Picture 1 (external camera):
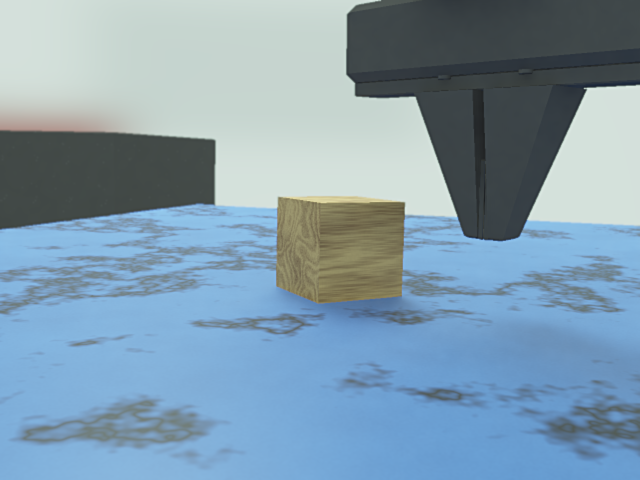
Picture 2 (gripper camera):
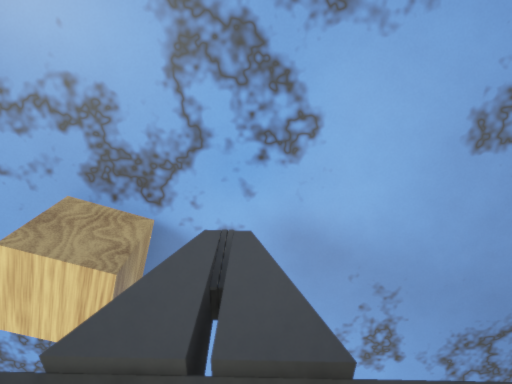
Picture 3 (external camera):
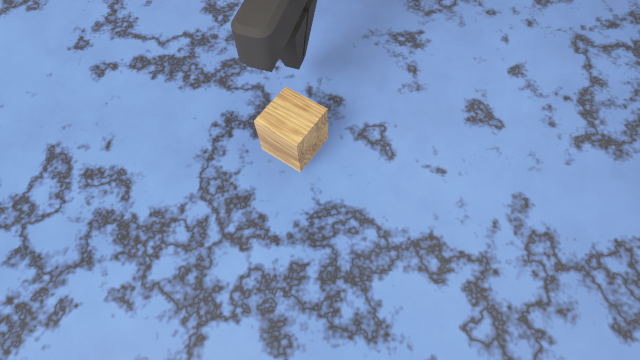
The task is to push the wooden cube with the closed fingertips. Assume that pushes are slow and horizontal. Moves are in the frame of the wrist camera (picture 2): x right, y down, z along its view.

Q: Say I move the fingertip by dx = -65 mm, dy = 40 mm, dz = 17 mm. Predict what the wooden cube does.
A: It slides, and turns clockwise by about 30° (seen from above).
